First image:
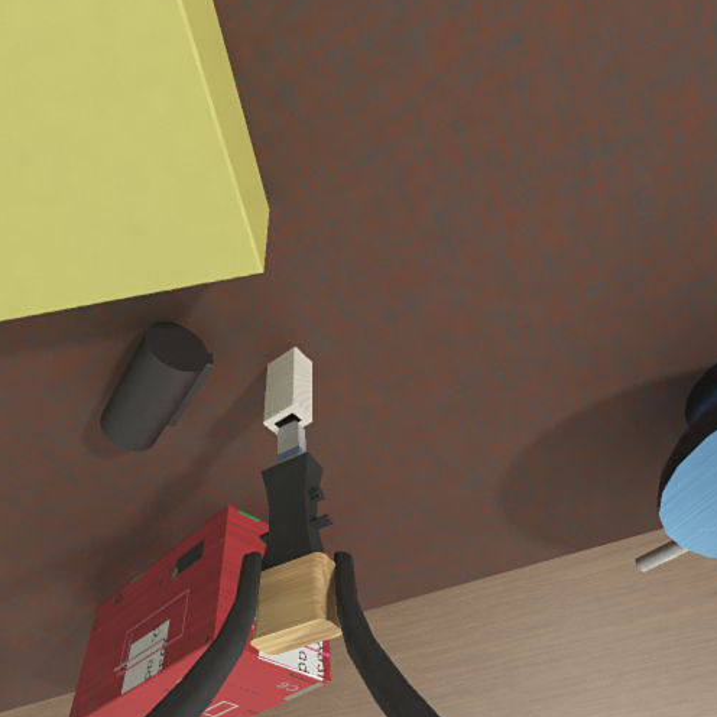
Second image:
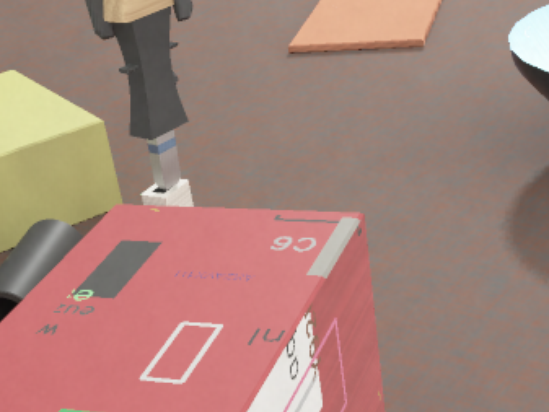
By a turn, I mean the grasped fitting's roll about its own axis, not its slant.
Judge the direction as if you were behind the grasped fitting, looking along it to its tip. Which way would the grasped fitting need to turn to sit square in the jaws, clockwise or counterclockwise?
clockwise
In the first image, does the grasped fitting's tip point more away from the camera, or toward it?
away
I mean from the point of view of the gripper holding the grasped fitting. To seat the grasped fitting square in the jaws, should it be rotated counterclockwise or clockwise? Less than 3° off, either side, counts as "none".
clockwise
